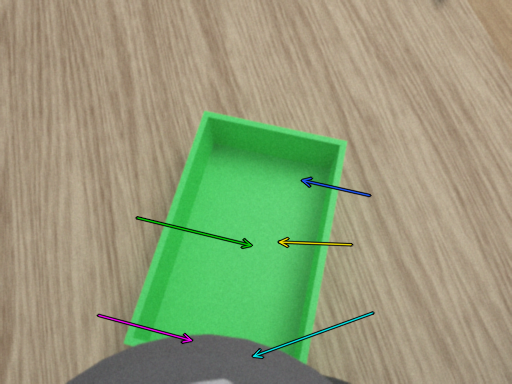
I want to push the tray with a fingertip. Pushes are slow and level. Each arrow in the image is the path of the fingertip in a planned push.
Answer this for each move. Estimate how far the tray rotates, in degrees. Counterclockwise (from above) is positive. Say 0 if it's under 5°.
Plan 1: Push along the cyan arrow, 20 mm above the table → -21
